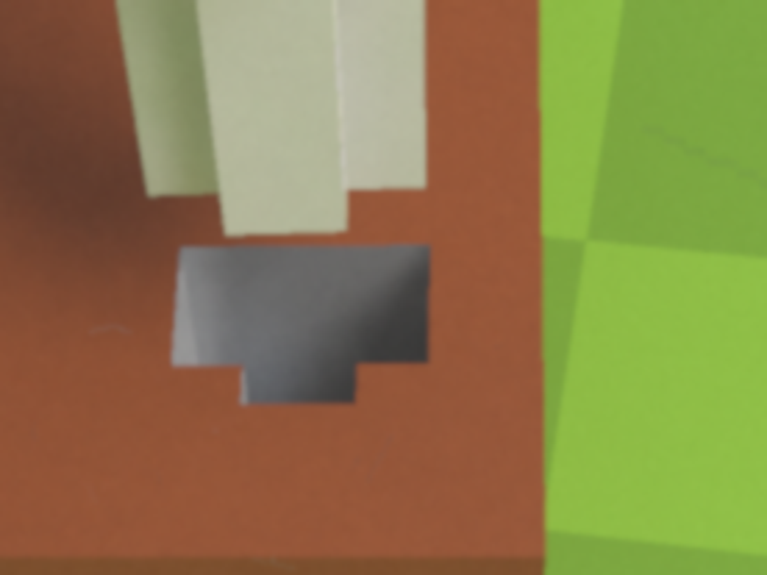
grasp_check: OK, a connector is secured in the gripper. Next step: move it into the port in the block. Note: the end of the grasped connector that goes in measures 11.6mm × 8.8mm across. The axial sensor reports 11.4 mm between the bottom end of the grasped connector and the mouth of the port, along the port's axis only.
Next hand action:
It's lined up and straight, so push it straight in.
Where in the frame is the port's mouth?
(302, 304)
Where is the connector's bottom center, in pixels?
(287, 134)
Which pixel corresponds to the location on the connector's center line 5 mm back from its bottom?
(280, 48)
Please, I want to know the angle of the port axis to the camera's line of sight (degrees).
38°
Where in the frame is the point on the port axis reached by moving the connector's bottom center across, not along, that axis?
(288, 134)
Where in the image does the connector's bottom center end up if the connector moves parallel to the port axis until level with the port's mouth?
(301, 304)
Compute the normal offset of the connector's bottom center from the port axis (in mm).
0.0 mm
